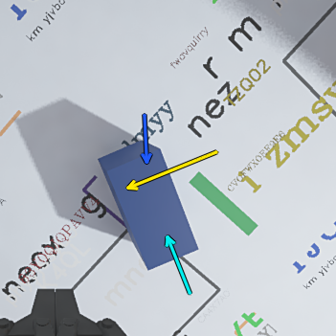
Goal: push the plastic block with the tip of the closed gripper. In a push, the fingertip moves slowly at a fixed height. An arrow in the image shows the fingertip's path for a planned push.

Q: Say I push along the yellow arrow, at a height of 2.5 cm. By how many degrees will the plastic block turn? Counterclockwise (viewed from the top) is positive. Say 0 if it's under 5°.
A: 48
